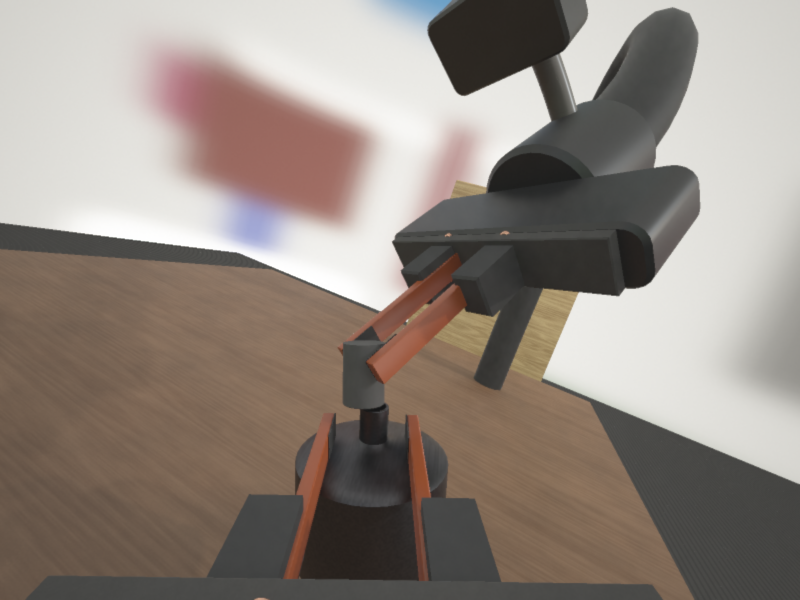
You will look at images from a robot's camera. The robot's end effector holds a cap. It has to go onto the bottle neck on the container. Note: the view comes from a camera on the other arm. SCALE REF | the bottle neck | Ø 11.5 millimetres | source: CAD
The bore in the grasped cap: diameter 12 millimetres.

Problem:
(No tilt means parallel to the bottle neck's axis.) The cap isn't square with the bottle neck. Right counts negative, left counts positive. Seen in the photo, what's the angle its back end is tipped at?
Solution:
2°

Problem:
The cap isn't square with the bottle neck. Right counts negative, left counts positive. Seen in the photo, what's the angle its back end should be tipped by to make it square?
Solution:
-2°

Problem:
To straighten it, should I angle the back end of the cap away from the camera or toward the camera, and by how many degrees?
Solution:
Toward the camera, 7 degrees

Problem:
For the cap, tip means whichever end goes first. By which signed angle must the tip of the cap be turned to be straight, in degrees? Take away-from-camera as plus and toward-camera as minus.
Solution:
+7°

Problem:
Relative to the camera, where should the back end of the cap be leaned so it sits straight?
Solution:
Toward the camera

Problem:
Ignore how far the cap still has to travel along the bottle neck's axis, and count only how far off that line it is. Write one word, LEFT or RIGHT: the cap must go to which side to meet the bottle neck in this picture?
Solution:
RIGHT

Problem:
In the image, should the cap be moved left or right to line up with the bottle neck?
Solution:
Right
